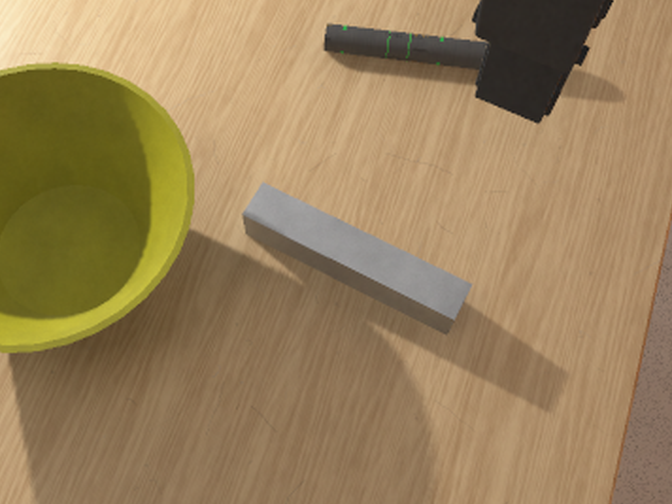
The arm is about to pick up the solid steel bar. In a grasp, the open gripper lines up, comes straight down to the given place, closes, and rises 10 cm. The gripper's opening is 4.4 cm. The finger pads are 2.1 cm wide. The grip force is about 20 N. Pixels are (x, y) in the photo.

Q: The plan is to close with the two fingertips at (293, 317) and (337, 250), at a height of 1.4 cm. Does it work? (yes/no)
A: no
